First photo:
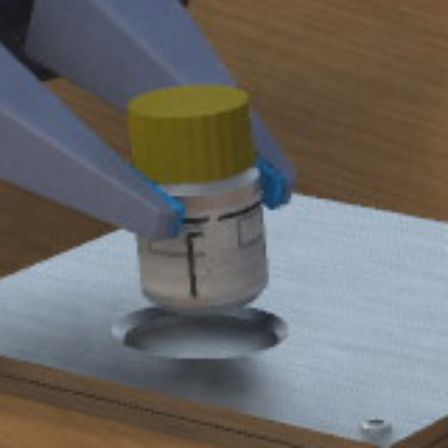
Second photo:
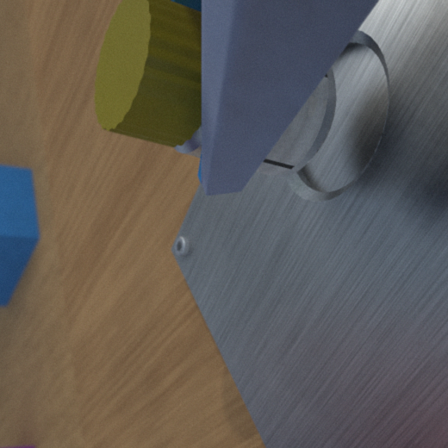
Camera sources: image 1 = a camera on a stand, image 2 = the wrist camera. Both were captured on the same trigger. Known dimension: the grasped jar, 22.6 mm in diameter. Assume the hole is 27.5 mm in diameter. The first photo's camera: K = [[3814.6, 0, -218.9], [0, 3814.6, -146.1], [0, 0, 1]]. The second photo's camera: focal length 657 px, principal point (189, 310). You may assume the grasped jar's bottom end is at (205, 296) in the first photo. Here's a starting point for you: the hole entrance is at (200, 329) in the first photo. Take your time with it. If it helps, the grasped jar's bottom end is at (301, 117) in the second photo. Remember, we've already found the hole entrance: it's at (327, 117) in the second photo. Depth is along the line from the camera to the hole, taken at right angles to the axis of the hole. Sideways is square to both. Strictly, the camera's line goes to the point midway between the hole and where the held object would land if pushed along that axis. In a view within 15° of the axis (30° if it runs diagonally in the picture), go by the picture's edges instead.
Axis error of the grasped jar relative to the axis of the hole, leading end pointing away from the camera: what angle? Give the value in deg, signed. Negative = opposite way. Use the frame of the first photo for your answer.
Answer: 0
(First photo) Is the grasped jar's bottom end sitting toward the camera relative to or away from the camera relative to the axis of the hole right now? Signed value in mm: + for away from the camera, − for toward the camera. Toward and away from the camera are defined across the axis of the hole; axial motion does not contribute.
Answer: 0
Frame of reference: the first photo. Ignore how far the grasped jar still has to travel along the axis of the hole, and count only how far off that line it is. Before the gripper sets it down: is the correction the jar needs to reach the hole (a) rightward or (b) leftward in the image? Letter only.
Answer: b
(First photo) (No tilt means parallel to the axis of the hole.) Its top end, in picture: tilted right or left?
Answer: left
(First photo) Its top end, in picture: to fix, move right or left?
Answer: right
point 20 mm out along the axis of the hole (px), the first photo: (199, 222)
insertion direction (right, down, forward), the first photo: [0.04, 0.98, 0.20]
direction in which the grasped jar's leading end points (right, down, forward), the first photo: [0.11, 0.98, 0.19]
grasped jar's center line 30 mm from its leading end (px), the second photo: (155, 72)
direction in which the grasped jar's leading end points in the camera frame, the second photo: [0.87, 0.10, 0.49]
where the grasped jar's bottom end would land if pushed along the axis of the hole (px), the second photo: (327, 122)
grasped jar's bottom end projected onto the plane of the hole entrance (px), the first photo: (206, 329)
